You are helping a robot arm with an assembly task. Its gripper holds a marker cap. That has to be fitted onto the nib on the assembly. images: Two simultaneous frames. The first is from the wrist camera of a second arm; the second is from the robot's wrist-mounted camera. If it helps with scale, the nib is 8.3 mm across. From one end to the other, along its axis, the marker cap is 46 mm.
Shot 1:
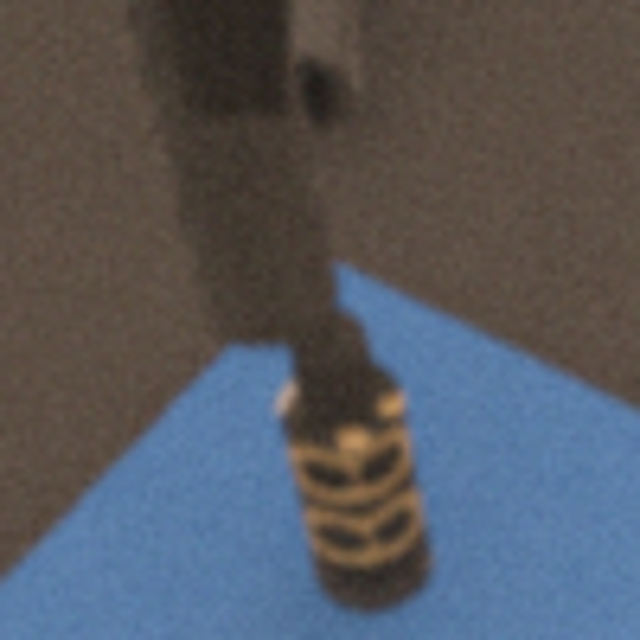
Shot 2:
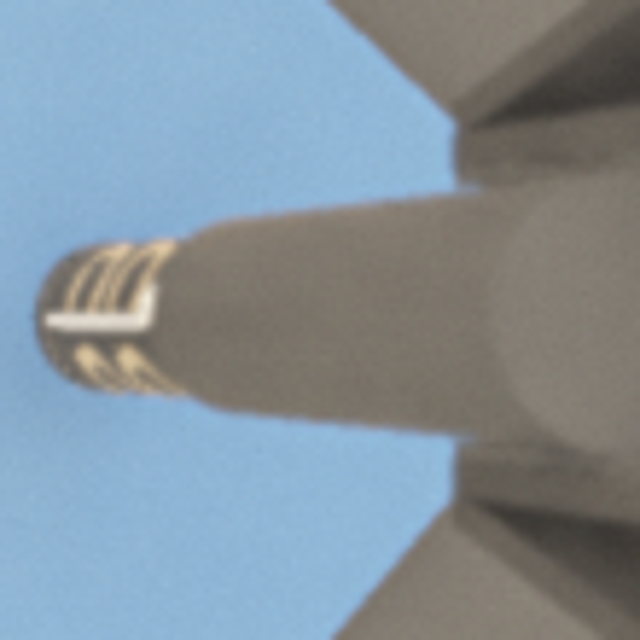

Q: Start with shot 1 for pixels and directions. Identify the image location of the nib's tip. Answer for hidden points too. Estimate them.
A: (318, 295)

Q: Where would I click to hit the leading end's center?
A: (270, 298)

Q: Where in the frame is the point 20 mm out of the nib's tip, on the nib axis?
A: (285, 136)

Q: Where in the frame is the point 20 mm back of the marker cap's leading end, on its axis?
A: (234, 139)

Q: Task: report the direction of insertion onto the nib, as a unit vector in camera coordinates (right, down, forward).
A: [0.04, 0.54, 0.84]

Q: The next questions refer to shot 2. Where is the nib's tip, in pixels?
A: (308, 318)

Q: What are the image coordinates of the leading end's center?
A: (244, 316)

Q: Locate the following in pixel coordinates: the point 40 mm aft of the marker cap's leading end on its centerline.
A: (559, 314)

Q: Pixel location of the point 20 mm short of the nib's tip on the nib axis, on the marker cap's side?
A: (451, 319)

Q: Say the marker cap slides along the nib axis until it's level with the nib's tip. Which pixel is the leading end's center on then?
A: (243, 316)

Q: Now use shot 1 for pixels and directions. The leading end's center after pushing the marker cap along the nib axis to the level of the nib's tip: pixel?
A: (270, 300)

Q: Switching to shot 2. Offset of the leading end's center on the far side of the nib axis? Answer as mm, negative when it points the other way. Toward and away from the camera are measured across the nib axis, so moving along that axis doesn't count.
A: -4

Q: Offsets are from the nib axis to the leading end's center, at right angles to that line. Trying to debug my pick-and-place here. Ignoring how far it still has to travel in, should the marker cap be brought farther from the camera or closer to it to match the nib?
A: Farther
